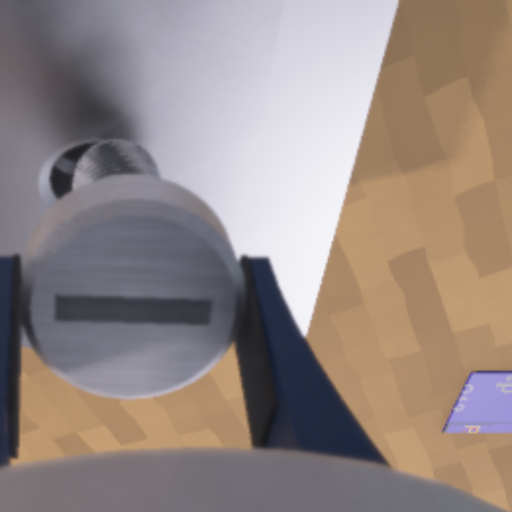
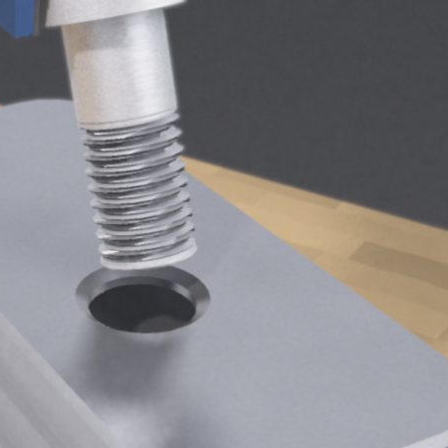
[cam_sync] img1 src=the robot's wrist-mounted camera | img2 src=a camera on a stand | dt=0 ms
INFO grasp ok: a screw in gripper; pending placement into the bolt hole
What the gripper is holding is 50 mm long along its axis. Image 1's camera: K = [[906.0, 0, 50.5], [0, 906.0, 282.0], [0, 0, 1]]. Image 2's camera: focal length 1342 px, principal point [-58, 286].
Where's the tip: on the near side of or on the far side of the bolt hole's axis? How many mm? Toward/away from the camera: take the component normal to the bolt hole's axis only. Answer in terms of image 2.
far side, 5.6 mm
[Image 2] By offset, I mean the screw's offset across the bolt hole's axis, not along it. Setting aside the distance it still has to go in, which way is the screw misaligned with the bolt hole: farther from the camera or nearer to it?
Farther
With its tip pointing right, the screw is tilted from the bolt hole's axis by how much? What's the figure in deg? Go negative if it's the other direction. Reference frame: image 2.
10
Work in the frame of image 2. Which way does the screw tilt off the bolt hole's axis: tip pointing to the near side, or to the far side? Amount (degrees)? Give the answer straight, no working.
near side, 15 degrees
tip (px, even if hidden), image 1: [115, 179]
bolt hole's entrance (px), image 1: [94, 184]
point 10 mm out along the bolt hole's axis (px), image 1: [96, 219]
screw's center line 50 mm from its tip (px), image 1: [132, 309]
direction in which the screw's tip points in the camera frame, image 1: [0.02, -0.45, 0.89]
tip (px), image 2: [148, 257]
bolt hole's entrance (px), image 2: [142, 296]
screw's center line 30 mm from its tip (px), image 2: [120, 70]
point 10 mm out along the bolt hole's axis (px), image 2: [144, 241]
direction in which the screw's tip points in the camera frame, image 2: [0.19, 0.95, 0.25]
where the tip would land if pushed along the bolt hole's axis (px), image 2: [148, 277]
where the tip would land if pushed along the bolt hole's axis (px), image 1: [114, 165]
